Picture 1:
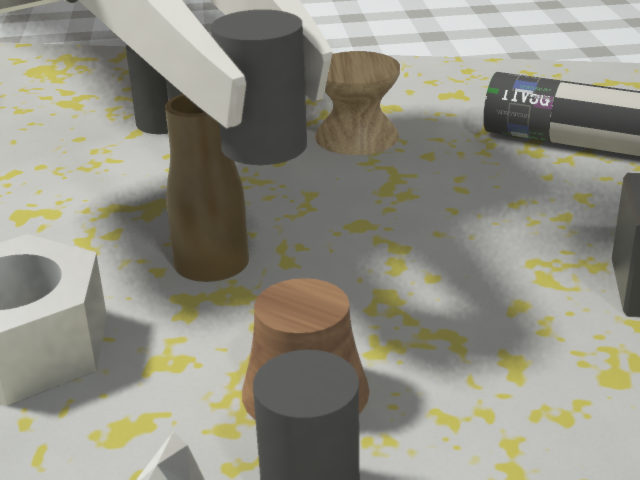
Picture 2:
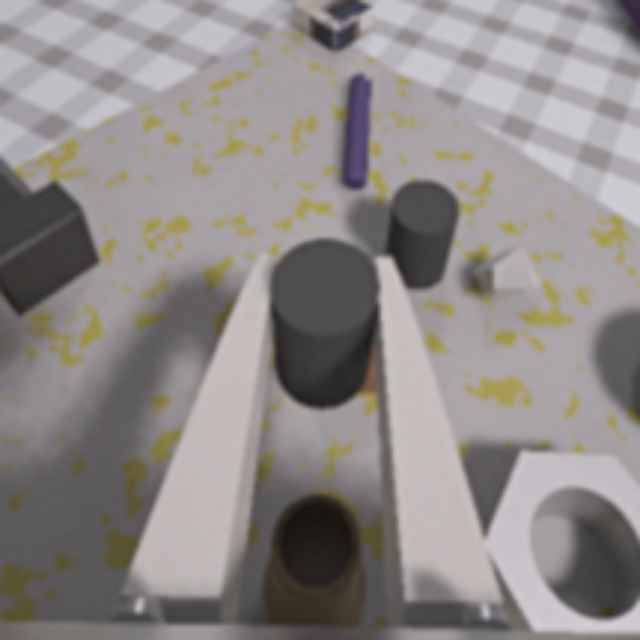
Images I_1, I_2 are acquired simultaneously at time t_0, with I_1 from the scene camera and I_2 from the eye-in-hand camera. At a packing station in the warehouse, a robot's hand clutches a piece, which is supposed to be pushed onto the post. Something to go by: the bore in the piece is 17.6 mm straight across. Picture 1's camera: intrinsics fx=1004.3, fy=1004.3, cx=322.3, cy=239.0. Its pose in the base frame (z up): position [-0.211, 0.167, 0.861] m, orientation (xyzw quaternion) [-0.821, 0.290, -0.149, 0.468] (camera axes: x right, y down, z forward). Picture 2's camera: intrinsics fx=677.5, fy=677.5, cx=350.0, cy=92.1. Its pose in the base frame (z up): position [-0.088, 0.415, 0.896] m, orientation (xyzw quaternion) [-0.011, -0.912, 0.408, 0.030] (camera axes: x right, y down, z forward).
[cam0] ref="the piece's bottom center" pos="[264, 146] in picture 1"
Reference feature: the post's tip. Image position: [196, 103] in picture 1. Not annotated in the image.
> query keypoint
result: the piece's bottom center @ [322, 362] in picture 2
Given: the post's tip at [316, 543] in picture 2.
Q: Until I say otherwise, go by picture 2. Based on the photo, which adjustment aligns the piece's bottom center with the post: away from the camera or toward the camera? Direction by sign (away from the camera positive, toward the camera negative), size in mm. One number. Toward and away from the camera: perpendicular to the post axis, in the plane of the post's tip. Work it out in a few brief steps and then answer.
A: Picture 2: bottom at [322, 362], post at [316, 543]
Picture 1: bottom at [264, 146], post at [196, 103]
Let g be the gap along the axis, d the offset away from picture 2's camera, and s the offset to the right in picture 2
s ≈ -0.2 mm
In picture 2 it looks 31.9 mm out along the axis: 0.25 g + 0.97 d = 31.9
In picture 1 it looks -11.4 mm out along the axis: 0.92 g - 0.35 d - 0.18 s = -11.4
Solving: g = 0.1 mm, d = 32.9 mm
So: -32.9

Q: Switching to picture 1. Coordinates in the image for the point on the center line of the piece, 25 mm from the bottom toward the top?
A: [258, 45]

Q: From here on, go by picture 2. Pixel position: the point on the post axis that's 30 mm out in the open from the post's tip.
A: [319, 481]

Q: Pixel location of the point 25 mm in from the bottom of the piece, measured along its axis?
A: [324, 298]

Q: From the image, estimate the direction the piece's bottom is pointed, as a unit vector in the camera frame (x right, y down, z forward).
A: [-0.05, 0.75, 0.67]

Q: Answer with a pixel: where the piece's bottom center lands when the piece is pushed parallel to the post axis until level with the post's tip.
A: [322, 362]

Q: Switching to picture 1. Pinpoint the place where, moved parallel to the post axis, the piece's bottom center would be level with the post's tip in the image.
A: [264, 146]
